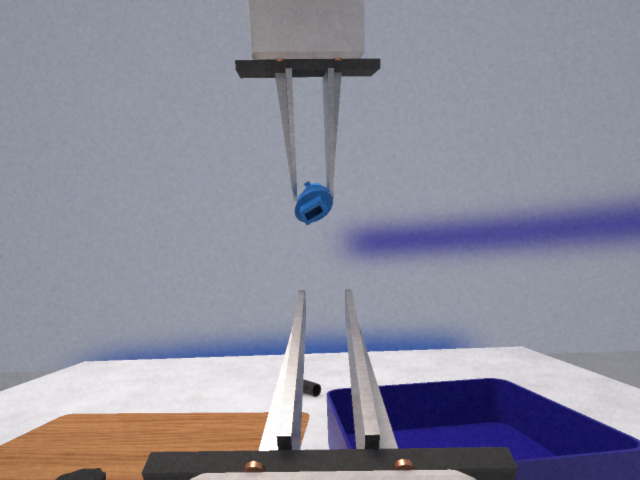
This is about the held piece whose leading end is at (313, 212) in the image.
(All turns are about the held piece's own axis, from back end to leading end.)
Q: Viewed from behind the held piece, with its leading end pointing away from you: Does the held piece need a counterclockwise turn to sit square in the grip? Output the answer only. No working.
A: Yes
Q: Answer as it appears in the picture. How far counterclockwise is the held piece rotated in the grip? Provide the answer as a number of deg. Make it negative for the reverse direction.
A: +28.9
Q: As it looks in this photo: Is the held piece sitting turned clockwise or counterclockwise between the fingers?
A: Counterclockwise
